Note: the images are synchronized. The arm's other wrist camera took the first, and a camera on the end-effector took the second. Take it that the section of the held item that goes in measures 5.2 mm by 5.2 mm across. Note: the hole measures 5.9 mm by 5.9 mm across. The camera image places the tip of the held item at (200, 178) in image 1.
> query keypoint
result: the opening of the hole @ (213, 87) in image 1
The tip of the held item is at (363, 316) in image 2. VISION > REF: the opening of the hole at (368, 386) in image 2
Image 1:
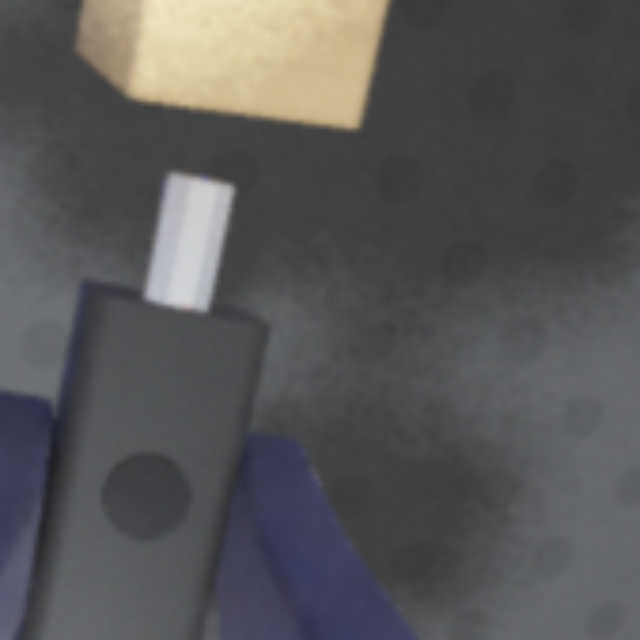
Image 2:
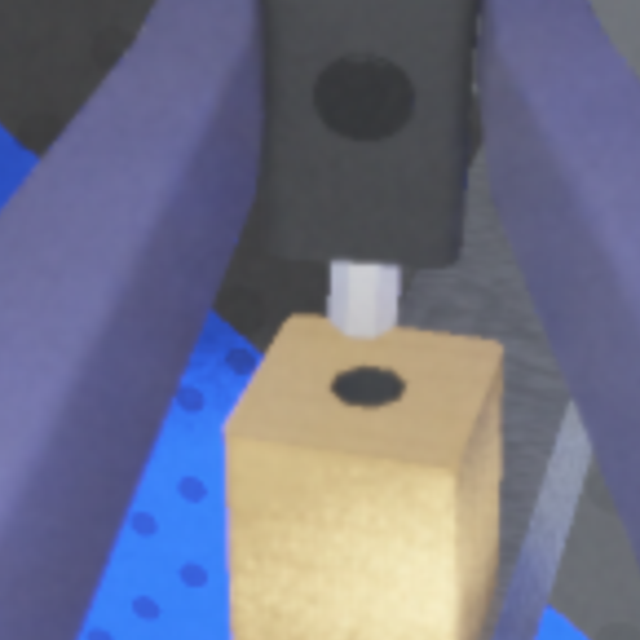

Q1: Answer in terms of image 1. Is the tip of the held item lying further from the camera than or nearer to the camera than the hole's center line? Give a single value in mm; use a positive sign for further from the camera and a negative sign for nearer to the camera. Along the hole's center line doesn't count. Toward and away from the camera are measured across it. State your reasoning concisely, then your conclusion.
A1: Image 1: tip at (200, 178), hole at (213, 87)
Image 2: tip at (363, 316), hole at (368, 386)
Let g be the gap along the axis, d the offset away from image 1's camera, and s the offset to the right in image 1
s ≈ 0.4 mm
In image 1 it looks 7.2 mm out along the axis: 0.99 g - 0.16 d = 7.2
In image 2 it looks 5.4 mm out along the axis: 0.84 g + 0.54 d - 0.04 s = 5.4
Solving: g = 7.1 mm, d = -1.0 mm
Final answer: -1.0
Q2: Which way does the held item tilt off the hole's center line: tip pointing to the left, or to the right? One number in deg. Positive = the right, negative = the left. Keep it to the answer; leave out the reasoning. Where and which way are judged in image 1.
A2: +1
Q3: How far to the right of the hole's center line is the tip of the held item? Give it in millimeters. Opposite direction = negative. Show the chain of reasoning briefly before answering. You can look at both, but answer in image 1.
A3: Tip at (200, 178), hole at (213, 87)
Gap along the axis ≈ 7.2 mm
Pushed straight in, it lands at (217, 90)
Its miss has a component of 5.1 px to the right
Scale that way ≈ 12.72 px/mm
Offset = 5.1 / 12.72 = 0.4 mm
Final answer: +0.4
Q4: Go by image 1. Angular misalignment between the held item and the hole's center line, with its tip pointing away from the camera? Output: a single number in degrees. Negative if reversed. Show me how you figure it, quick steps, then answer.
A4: Tip at (200, 178)
30 mm back along its center line: (125, 534)
If it were straight, that would be at (134, 515)
The difference has a component of 25.8 px nearer to the camera
At about 4.7 px/mm, that's 25.8 / 4.7 = 5.5 mm
Its tail end leans asin(5.5 / 30) = 11° that way, so its tip points further from the camera
Final answer: +11
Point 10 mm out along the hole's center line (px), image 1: (189, 209)
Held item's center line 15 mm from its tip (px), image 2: (368, 162)
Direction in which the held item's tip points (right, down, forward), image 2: [-0.04, 0.84, 0.54]
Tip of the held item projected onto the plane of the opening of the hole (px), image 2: (364, 394)
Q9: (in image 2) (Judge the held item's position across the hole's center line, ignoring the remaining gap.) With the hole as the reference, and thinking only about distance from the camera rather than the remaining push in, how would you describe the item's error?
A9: Closer to the camera than the target
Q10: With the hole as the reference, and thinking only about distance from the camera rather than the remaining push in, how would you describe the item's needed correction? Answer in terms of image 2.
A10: Further from the camera
